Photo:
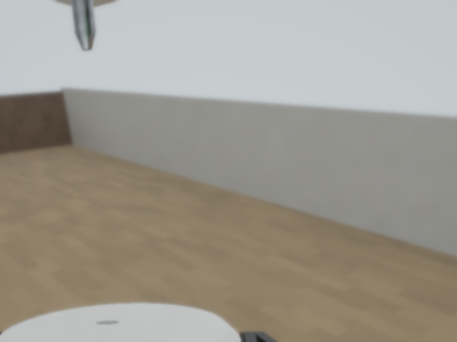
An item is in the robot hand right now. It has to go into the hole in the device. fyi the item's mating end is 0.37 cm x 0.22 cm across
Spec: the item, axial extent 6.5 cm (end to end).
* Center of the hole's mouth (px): (107, 322)
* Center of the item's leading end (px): (87, 50)
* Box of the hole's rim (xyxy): [95, 320, 119, 324]
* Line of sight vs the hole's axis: 75°
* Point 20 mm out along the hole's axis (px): (95, 197)
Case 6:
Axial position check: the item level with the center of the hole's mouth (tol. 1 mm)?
No
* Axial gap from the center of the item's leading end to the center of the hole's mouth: 3.94 cm
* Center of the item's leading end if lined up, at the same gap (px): (82, 52)
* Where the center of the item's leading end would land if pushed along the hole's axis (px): (111, 324)
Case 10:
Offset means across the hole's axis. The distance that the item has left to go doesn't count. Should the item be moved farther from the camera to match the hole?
Yes
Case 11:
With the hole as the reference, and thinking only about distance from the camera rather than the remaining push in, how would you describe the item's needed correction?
Further from the camera
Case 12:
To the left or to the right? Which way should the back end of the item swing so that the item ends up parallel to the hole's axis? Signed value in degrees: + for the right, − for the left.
1
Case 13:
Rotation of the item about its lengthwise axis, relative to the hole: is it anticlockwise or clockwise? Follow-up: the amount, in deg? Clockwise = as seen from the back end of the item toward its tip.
Clockwise, 37°
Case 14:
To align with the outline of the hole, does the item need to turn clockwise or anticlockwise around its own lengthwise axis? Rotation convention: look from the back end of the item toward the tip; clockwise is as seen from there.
Anticlockwise
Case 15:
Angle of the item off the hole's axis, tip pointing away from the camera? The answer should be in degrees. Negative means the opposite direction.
4
